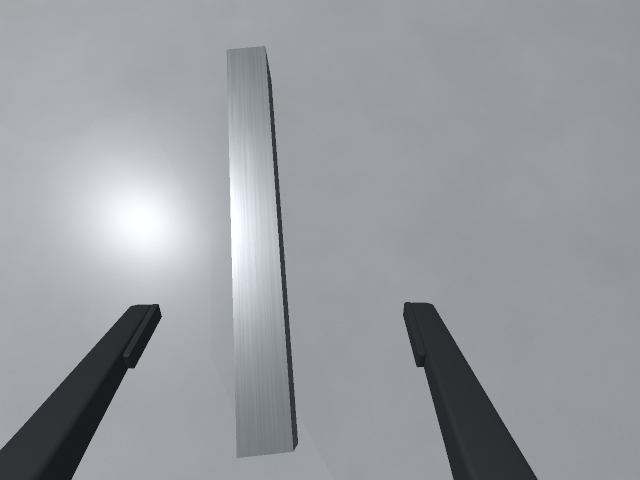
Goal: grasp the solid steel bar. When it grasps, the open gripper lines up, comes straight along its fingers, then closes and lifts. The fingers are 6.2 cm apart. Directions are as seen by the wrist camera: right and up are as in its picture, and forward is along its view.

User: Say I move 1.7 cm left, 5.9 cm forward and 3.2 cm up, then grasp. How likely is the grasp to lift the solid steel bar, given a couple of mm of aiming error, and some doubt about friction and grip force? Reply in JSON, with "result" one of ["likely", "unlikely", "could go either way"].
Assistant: {"result": "could go either way"}

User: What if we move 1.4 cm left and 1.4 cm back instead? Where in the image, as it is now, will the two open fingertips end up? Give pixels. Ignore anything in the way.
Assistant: [73, 320] and [353, 318]

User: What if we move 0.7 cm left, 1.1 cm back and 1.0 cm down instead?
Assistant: [112, 363] and [384, 362]

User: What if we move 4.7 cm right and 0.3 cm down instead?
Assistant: [345, 321] and [589, 320]
